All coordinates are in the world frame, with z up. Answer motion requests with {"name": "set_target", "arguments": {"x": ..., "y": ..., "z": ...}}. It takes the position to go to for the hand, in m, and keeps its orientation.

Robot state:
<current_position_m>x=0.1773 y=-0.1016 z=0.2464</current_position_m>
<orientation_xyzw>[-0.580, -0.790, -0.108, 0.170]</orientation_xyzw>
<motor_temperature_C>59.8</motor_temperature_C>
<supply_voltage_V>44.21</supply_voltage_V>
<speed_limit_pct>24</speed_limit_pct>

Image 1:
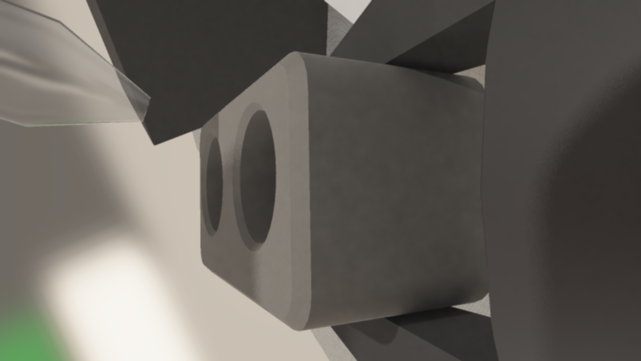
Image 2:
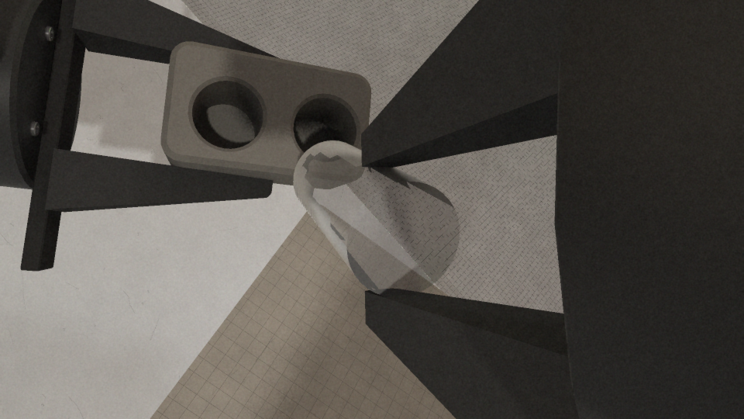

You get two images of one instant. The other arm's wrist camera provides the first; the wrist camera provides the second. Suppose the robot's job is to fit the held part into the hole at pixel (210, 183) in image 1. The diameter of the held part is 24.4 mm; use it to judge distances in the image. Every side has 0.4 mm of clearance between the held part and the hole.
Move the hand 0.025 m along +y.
{"name": "set_target", "arguments": {"x": 0.1773, "y": -0.0766, "z": 0.2464}}
